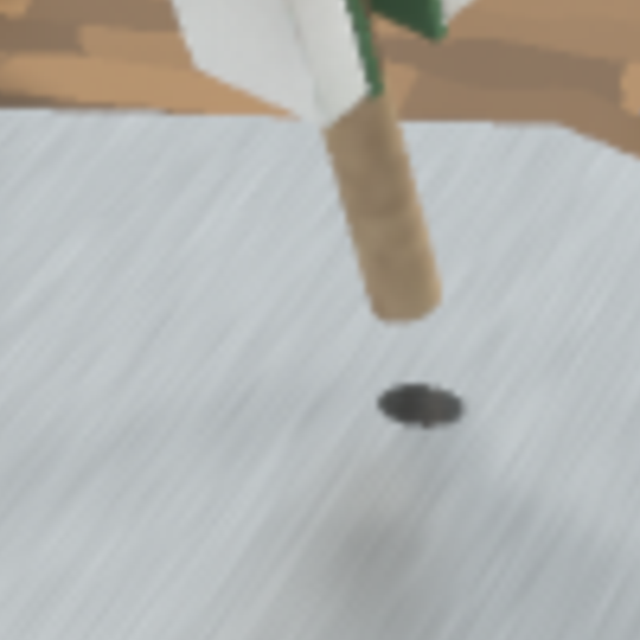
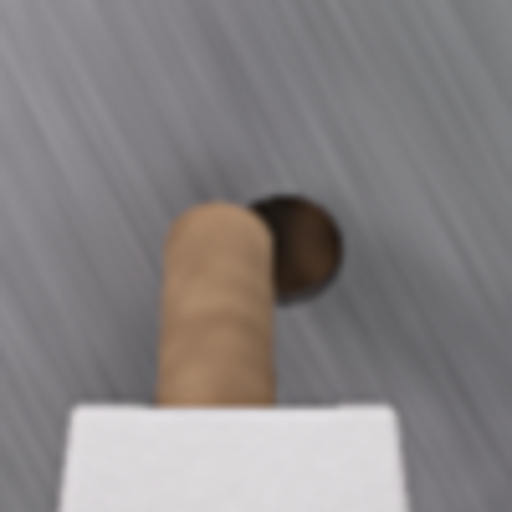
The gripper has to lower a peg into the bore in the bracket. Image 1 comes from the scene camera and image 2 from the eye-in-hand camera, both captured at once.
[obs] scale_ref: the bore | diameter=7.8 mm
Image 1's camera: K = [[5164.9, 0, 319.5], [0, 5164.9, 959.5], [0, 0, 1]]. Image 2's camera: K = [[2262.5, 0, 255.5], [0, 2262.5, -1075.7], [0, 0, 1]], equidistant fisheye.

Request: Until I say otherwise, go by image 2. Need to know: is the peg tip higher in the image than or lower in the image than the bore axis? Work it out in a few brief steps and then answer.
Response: Leading end at x=218, y=246, bore at x=284, y=250
Gap along the axis ≈ 8.2 mm
Pushed straight in, it lands at x=217, y=225
Its miss has a component of 25.5 px toward the top of the picture
Scale that way ≈ 14.45 px/mm
Offset = 25.5 / 14.45 = 1.8 mm
So: higher
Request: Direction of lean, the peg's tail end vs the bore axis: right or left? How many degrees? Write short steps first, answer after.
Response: Leading end at x=218, y=246
10 mm back along its center line: x=217, y=334
If it were straight, that would be at x=219, y=275
The difference has a component of 1.9 px left
At about 17.59 px/mm, that's 1.9 / 17.59 = 0.1 mm
Its tail end leans asin(0.1 / 10) = 1° that way, so its leading end points right
So: left, 1°
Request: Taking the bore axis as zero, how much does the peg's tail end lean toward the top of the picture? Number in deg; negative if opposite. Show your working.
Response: Leading end at x=218, y=246
10 mm back along its center line: x=217, y=334
If it were straight, that would be at x=219, y=275
The difference has a component of 61.7 px toward the bottom of the picture
At about 16.19 px/mm, that's 61.7 / 16.19 = 3.8 mm
Its tail end leans asin(3.8 / 10) = 22° that way, so its leading end points toward the top of the picture
So: -22
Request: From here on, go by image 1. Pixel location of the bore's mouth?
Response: x=420, y=405
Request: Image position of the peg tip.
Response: x=406, y=297
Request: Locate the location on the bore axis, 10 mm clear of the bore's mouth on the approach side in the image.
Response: x=430, y=302
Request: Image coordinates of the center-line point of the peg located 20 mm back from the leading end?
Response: x=359, y=123
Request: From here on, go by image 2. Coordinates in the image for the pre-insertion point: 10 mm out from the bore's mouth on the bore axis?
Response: x=289, y=278
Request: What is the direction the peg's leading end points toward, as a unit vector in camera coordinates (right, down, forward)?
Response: [-0.01, 0.02, 1.00]
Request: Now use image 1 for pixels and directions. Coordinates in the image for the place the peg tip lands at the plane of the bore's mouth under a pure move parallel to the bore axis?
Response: x=398, y=381
